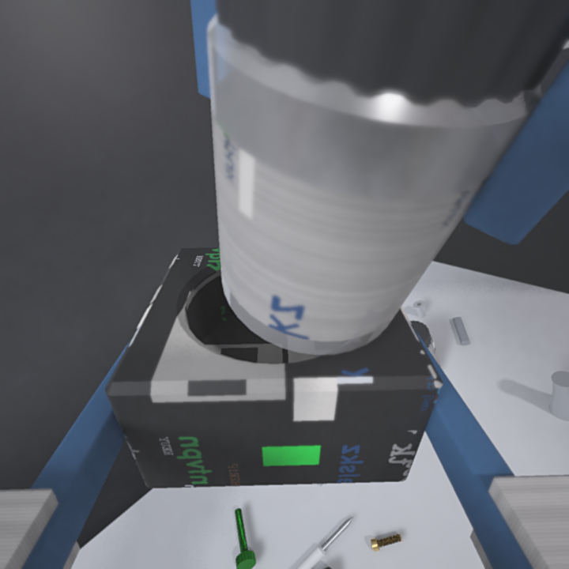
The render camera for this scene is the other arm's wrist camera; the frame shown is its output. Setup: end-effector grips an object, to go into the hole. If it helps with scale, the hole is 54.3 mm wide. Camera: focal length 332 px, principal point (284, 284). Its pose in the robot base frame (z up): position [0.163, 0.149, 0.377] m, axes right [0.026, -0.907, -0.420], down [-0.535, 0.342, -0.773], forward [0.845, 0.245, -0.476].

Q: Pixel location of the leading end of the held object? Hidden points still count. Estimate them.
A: (309, 279)
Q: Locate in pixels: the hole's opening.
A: (275, 293)
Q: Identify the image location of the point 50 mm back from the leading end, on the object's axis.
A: (364, 77)
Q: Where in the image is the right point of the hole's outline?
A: (364, 294)
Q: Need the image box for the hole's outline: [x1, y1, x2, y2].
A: [184, 252, 365, 357]
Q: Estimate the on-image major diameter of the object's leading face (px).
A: 159 px
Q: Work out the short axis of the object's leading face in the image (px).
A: 122 px
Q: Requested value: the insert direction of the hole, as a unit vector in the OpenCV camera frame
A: [0.00, 0.84, 0.54]
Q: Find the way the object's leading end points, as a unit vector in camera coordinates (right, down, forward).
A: [-0.11, 0.61, 0.78]
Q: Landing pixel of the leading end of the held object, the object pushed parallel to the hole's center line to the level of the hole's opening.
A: (308, 306)
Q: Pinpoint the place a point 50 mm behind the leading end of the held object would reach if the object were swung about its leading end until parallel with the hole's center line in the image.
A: (320, 57)
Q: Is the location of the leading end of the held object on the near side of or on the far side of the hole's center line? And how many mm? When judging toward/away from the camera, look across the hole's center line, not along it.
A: Near side, 6 mm
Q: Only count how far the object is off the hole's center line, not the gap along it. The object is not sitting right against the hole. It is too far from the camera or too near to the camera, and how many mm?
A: Too near to the camera, by 6 mm.
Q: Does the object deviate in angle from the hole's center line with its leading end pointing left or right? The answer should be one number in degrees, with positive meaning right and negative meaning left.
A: -7
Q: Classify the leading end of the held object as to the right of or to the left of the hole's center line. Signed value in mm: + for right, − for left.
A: 10
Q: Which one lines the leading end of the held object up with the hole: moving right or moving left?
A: Left
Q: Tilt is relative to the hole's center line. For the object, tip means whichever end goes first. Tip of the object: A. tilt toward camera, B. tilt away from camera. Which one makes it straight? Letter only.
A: A
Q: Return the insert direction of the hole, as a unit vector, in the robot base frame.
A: [0.01, 0.42, -0.91]
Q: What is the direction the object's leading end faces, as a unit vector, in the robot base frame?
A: [0.33, 0.50, -0.80]
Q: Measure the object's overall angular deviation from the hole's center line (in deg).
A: 20°
